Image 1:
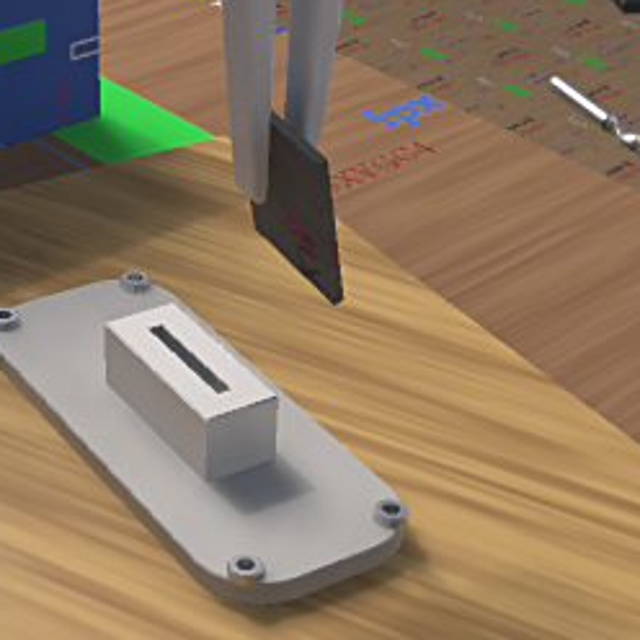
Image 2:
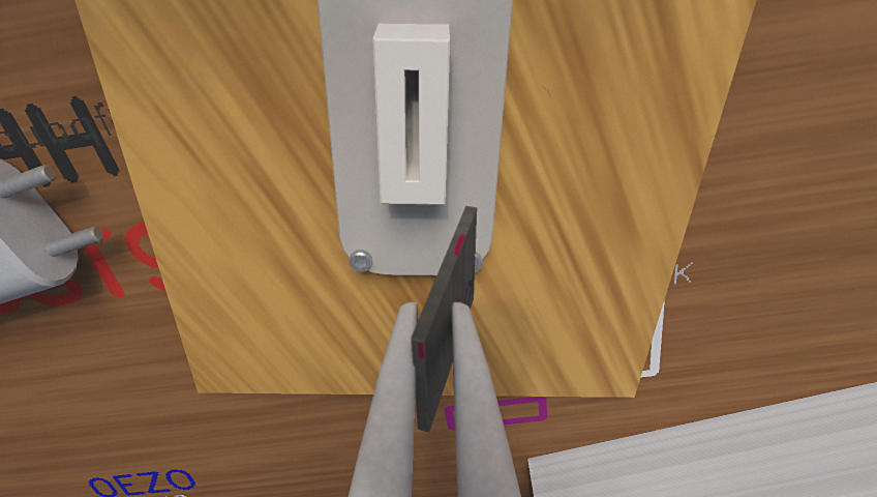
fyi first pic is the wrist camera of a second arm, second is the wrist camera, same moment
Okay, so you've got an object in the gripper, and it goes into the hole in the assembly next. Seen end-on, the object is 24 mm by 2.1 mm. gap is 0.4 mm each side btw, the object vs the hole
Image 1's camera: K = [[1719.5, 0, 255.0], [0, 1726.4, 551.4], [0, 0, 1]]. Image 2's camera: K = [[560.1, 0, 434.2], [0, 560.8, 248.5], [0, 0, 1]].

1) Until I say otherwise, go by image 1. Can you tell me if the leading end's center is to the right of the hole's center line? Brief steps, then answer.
Leading end at [298, 264], hole at [189, 358]
Gap along the axis ≈ 24.3 mm
Pushed straight in, it lands at [291, 382]
Its miss has a component of 103.1 px to the right
Scale that way ≈ 5.45 px/mm
Offset = 103.1 / 5.45 = 18.9 mm
So: yes

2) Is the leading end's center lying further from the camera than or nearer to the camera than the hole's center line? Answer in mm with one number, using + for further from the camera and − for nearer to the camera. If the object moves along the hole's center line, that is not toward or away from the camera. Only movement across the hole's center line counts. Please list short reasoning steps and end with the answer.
Image 1: leading end at [298, 264], hole at [189, 358]
Image 2: leading end at [470, 255], hole at [412, 129]
Let g be the gap along the axis, d the offset away from image 1's camera, and s the offset to the right in image 1
s ≈ 18.9 mm
In image 1 it looks 16.4 mm out along the axis: 0.84 g + 0.54 d - 0.02 s = 16.4
In image 2 it looks 22.7 mm out along the axis: 0.37 g - 0.82 d + 0.44 s = 22.7
Solving: g = 24.2 mm, d = -6.6 mm
So: -6.6

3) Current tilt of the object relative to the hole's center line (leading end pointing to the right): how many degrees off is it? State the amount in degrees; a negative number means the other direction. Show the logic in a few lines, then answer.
Leading end at [298, 264]
30 mm back along its center line: [279, 131]
If it were straight, that would be at [308, 101]
The difference has a component of 28.7 px to the left
At about 6.23 px/mm, that's 28.7 / 6.23 = 4.6 mm
Its tail end leans asin(4.6 / 30) = 9° that way, so its leading end points to the right
So: +9

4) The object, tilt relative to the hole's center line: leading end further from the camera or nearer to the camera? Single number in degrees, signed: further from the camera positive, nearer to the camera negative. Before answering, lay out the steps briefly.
If it were straight, the object would be seen about 60° from end-on
It's seen about 44° from end-on
Its tail end leans 60 - 44 = 16° nearer to the camera, so its leading end points further from the camera
So: +16
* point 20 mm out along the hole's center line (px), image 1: [190, 262]
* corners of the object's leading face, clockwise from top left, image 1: [254, 229], [264, 223], [344, 300], [334, 306]
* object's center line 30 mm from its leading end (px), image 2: [424, 379]
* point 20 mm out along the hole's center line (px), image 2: [408, 169]
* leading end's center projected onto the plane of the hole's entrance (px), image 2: [464, 196]

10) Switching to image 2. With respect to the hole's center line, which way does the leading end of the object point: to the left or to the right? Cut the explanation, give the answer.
right

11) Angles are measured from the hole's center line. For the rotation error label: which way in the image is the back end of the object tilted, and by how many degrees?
Left, 17°

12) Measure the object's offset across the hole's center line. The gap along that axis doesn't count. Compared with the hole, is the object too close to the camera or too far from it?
Too far

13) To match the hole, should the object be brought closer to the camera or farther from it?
Closer
